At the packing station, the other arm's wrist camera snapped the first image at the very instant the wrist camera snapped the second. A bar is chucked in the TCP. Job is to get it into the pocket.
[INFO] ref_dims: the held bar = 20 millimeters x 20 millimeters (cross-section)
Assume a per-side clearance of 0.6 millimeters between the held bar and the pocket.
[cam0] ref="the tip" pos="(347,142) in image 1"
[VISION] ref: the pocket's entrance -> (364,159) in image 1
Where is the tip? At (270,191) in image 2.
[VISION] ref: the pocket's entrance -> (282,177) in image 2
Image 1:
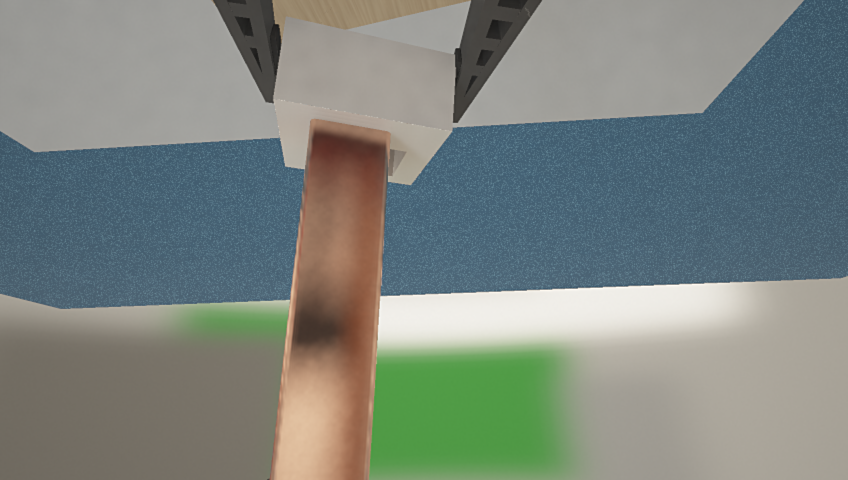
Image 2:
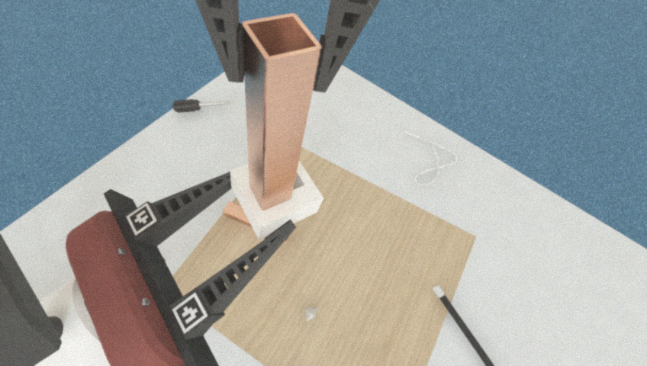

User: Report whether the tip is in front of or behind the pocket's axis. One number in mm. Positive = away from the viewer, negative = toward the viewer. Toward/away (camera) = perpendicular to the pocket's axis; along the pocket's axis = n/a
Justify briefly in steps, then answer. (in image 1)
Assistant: Image 1: tip at (347,142), pocket at (364,159)
Image 2: tip at (270,191), pocket at (282,177)
Let g be the gap along the axis, d the offset away from image 1's camera, and s the offset to the right in image 1
s ≈ -5.2 mm
In image 1 it looks -3.9 mm out along the axis: 0.93 g + 0.37 d + 0.01 s = -3.9
In image 2 it looks -5.5 mm across the axis (right is positive): 0.75 d - 0.66 s = -5.5
Solving: g = 0.6 mm, d = -11.9 mm
Answer: -11.9

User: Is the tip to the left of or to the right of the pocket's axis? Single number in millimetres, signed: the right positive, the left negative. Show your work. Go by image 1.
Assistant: Tip at (347,142), pocket at (364,159)
Gap along the axis ≈ 0.6 mm
Pushed straight in, it lands at (347,140)
Its miss has a component of 18.6 px to the left
Scale that way ≈ 3.57 px/mm
Offset = 18.6 / 3.57 = 5.2 mm
Answer: -5.2

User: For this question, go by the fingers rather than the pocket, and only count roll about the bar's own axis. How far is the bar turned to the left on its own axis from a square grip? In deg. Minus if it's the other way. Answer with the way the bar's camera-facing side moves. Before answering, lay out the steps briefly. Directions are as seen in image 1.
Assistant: Across its tip, its midline runs from (309,136) to (384,148)
Square in the fingers, that would run from (314,128) to (376,154)
So it's rolled about 29° to the left
Answer: 29

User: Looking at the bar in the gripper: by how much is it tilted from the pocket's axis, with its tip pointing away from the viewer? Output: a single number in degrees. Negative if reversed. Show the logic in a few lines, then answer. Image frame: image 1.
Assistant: If it were straight, the bar would be seen about 66° from end-on
It's seen about 64° from end-on
Its back end leans 66 - 64 = 2° toward the viewer, so its tip points away from the viewer
Answer: 2

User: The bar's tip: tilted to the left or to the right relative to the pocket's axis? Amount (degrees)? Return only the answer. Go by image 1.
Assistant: 1° left
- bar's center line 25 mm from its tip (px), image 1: (339,232)
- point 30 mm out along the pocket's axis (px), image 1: (354,258)
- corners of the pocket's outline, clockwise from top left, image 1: (330,138), (406,151), (392,176), (327,166)
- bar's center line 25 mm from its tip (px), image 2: (272,169)
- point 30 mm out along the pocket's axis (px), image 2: (288,149)
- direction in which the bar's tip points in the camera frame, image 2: [-0.16, 0.51, 0.84]
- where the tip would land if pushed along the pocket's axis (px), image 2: (270,192)
